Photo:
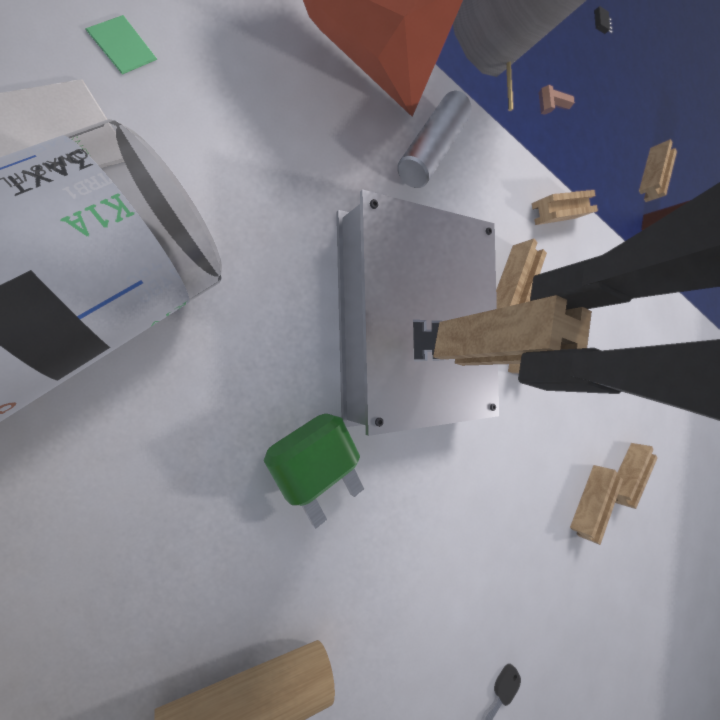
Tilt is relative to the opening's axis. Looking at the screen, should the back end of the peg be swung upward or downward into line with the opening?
downward

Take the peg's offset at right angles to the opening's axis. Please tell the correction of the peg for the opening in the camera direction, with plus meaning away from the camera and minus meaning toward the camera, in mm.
+2.7 mm

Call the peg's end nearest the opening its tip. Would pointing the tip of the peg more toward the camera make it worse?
No

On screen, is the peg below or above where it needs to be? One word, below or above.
below

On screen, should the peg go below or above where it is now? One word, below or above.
above

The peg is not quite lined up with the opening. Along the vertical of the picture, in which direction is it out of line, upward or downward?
Downward

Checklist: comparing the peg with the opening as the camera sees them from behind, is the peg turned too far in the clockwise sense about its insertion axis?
Yes
